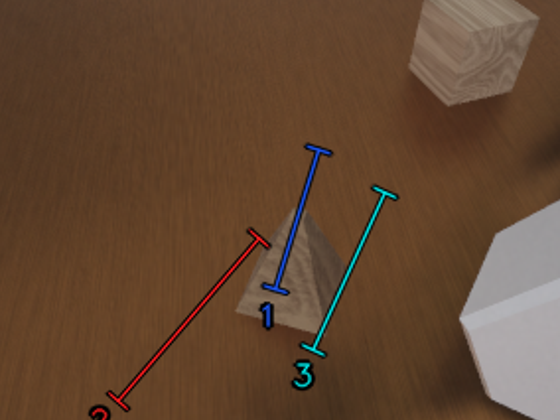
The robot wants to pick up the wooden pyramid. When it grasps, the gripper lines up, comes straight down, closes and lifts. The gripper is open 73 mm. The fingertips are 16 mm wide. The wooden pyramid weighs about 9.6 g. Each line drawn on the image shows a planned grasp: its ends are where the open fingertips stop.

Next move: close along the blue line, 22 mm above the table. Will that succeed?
Yes.
